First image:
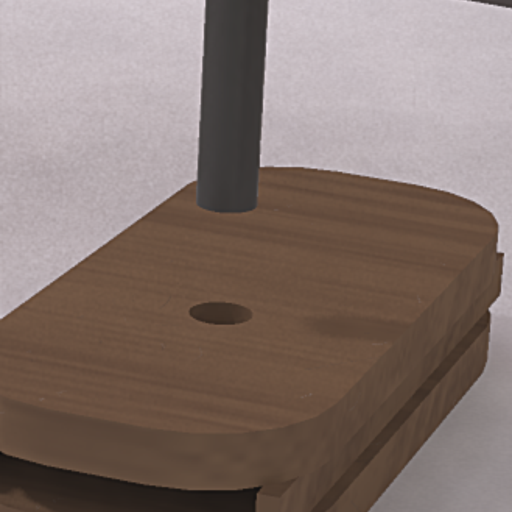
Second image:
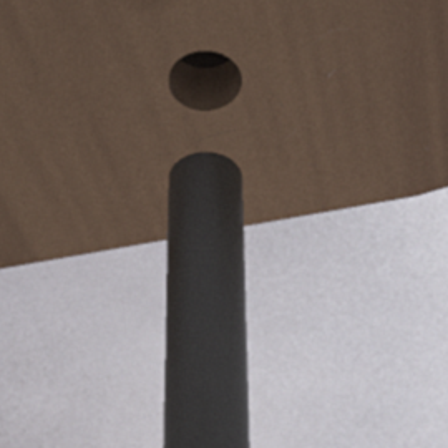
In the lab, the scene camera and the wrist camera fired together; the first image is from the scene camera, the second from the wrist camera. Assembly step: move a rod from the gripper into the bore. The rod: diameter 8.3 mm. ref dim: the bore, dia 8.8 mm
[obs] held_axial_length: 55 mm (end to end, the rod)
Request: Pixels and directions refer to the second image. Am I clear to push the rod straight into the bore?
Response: Yes. It's lined up and straight, so slide it straight in.
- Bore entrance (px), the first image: (220, 313)
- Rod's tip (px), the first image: (226, 203)
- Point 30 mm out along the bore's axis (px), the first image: (231, 102)
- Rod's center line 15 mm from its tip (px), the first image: (232, 96)
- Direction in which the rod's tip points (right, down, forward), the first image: [-0.10, 0.94, 0.33]
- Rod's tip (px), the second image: (205, 180)
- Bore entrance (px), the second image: (205, 81)
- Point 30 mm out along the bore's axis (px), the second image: (205, 279)
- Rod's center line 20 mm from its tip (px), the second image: (206, 324)
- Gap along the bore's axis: 15.8 mm
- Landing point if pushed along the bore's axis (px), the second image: (205, 81)
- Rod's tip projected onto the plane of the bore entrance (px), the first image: (220, 313)
